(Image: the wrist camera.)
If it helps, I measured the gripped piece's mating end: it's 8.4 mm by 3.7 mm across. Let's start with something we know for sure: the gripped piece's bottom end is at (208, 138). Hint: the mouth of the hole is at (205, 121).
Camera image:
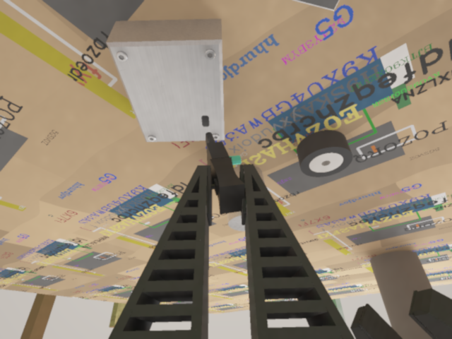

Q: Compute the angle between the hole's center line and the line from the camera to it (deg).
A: 44
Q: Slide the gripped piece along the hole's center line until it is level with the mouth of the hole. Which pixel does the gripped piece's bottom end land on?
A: (209, 121)
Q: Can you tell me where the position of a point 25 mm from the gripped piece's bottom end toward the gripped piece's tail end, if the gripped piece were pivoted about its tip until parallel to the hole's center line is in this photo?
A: (207, 176)
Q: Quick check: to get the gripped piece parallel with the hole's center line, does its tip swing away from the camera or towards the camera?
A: towards
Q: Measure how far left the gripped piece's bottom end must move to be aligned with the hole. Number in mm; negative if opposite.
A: +2.1
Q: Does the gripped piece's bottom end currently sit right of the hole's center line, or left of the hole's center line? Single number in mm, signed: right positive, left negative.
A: +2.1
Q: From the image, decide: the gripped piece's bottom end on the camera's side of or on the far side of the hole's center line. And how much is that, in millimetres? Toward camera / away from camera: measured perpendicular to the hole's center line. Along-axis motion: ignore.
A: 0.3 mm to the far side
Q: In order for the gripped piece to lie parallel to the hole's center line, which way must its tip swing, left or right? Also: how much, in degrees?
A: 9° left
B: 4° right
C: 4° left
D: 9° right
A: D
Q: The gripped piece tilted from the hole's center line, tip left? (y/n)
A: yes
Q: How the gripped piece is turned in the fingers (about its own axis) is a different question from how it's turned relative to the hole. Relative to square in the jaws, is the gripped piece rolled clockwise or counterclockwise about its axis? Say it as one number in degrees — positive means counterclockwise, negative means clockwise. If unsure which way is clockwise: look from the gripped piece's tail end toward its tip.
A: -1
